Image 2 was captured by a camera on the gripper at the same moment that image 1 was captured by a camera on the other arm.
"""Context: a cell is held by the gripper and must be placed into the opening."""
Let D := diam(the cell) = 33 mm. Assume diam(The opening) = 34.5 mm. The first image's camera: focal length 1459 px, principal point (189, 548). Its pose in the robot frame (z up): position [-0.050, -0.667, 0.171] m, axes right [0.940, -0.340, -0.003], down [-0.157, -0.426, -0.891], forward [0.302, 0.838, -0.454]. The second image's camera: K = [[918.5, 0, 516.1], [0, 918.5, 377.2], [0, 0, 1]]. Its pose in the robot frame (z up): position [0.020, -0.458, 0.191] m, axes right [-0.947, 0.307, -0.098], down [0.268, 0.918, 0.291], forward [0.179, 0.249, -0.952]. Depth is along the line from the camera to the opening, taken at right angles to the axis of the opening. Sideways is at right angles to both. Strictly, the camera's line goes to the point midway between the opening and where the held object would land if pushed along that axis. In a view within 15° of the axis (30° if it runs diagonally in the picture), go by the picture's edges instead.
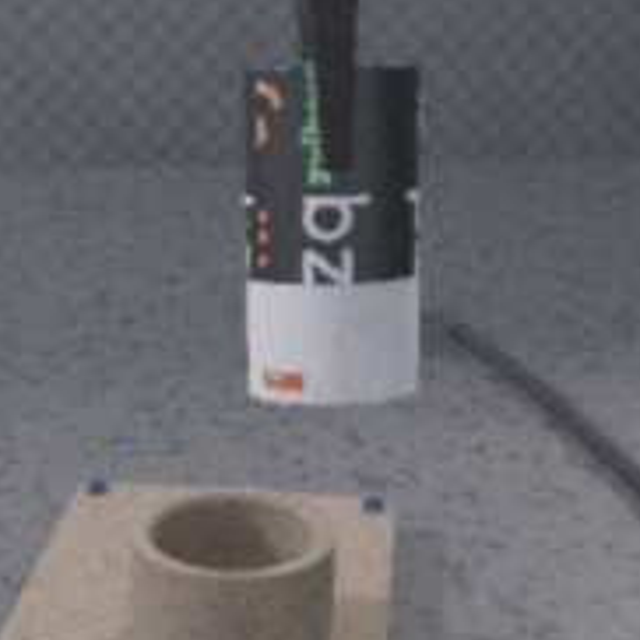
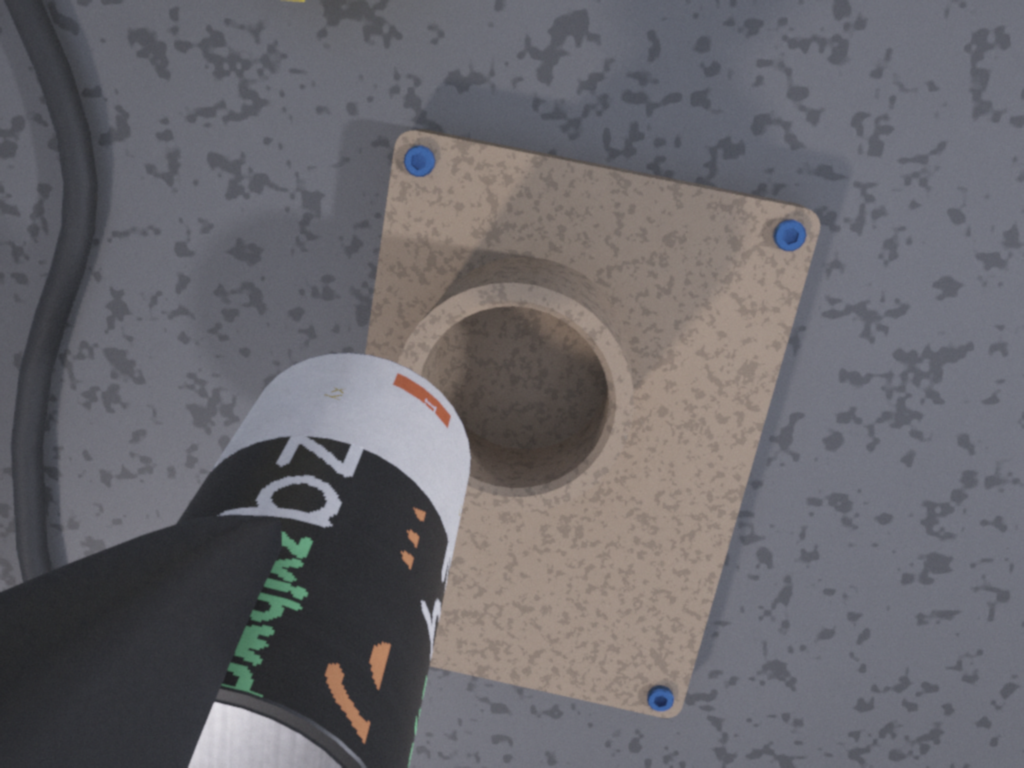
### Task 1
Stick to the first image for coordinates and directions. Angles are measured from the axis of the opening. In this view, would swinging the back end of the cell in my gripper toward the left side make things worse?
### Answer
Yes
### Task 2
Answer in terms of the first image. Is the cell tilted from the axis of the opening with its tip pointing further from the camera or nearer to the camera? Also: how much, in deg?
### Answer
Nearer, 10 degrees
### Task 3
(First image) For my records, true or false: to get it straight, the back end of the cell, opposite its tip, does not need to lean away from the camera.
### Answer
True
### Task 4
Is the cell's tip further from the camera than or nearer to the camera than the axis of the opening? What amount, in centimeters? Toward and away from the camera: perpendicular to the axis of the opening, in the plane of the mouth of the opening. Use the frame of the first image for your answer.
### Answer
Nearer, 0.01 cm
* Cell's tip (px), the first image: (333, 390)
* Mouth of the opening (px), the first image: (233, 529)
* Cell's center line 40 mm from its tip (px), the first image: (331, 183)
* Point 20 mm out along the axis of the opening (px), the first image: (234, 441)
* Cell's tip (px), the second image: (359, 451)
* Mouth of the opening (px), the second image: (512, 402)
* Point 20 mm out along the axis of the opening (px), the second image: (499, 442)
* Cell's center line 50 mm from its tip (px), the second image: (249, 720)
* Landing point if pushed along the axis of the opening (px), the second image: (404, 387)
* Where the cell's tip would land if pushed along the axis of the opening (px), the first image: (326, 532)
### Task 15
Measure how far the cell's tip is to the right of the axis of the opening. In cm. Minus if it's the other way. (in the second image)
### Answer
-1.83
